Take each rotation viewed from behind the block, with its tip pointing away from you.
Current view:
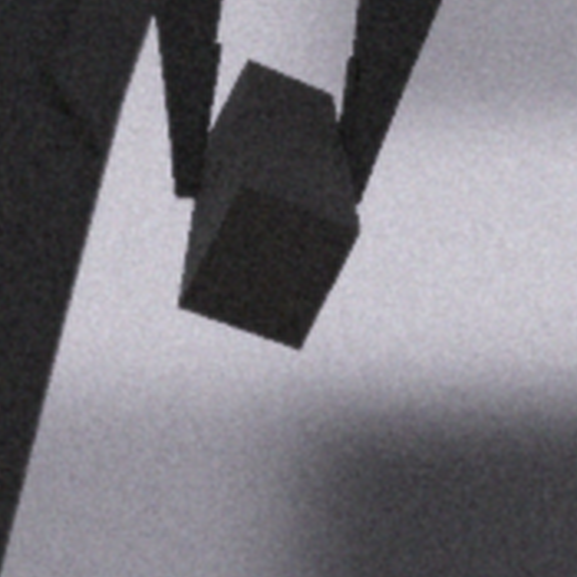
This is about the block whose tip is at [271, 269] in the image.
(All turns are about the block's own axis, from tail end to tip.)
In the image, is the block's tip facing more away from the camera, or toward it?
toward
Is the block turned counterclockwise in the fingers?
yes
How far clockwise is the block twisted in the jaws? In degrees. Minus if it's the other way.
-18.5
